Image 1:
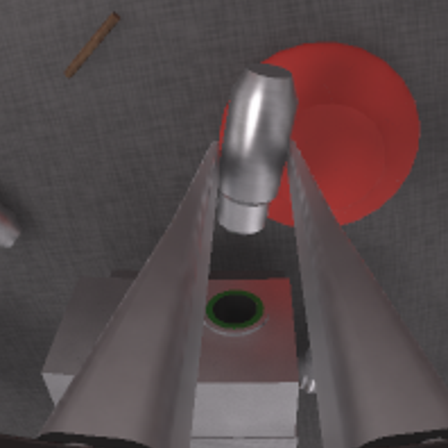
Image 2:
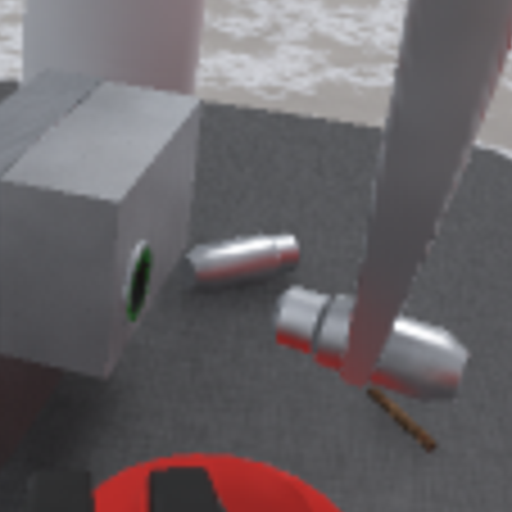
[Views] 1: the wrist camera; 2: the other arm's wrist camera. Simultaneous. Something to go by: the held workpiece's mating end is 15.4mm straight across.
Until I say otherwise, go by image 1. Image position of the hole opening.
(234, 308)
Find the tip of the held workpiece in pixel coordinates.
(239, 224)
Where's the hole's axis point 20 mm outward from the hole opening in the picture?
(233, 264)
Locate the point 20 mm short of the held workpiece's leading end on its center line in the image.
(251, 167)
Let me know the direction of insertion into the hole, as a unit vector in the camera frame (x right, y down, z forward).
[0.02, 0.92, 0.40]
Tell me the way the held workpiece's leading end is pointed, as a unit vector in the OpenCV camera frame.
[-0.16, 0.90, 0.40]
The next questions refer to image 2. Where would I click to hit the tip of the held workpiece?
(278, 312)
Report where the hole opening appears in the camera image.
(139, 284)
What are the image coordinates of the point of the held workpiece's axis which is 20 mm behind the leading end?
(351, 337)
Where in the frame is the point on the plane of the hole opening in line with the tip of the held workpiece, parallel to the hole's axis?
(137, 279)
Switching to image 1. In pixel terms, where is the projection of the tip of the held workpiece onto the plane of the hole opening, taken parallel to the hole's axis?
(242, 314)
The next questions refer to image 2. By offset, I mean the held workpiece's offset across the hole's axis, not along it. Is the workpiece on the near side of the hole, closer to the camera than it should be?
Yes
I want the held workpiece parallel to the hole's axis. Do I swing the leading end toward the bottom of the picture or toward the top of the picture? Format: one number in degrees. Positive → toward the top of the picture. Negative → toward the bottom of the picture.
-5
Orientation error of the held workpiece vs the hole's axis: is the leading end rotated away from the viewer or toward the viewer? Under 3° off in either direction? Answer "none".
away
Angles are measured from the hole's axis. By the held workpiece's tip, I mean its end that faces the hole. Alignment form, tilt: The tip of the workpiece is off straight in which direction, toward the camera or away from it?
The tip is off straight by 9° away from the camera.
